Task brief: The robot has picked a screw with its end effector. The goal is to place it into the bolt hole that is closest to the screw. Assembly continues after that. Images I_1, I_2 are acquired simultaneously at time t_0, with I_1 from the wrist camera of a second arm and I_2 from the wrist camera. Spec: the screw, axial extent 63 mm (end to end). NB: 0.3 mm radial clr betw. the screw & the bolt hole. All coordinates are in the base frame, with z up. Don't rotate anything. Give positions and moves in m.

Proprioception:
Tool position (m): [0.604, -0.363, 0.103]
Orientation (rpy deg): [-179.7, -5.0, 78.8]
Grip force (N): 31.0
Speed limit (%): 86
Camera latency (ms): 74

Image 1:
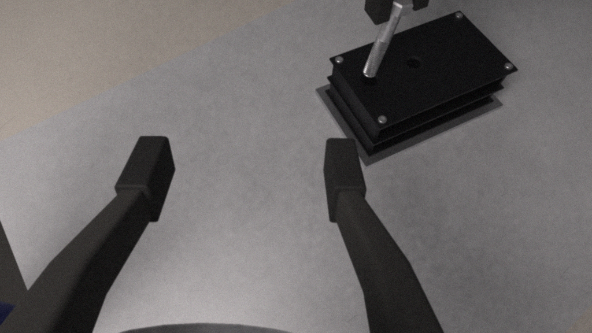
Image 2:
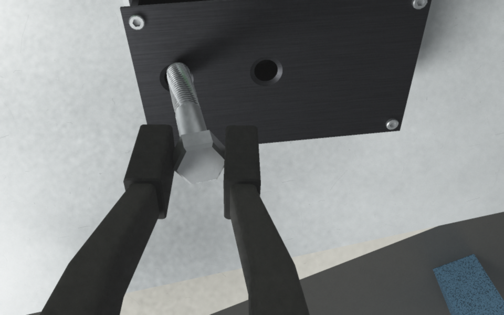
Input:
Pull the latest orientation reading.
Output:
[-179.7, -5.0, 78.8]

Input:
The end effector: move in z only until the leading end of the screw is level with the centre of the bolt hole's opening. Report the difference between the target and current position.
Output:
[0.000, 0.000, -0.003]
